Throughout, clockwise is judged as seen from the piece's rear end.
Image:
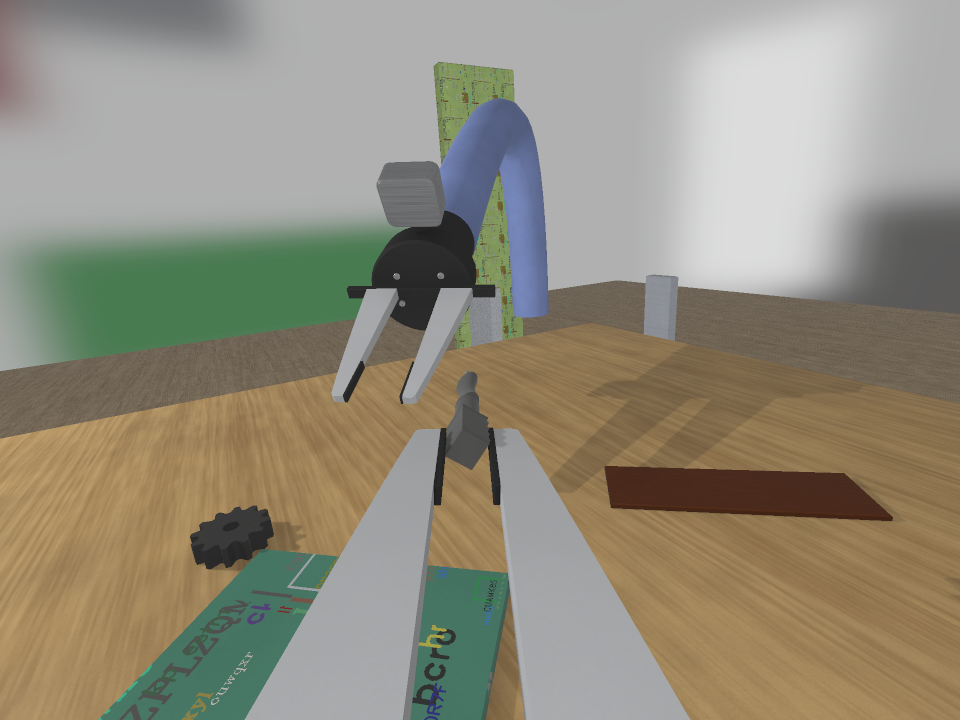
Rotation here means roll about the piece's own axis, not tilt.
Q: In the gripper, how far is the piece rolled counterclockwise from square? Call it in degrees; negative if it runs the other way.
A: -31
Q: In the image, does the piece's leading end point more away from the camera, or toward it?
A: Away
